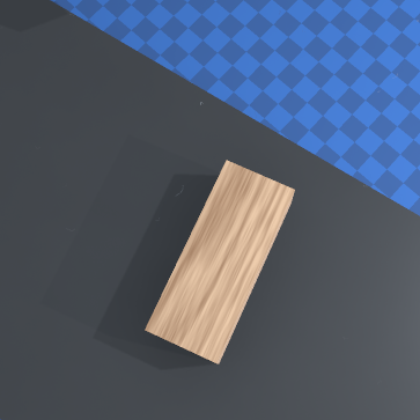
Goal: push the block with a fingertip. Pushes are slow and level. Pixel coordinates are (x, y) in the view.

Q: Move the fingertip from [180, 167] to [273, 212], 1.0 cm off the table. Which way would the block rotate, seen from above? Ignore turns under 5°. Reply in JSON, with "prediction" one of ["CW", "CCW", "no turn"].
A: {"prediction": "CW"}
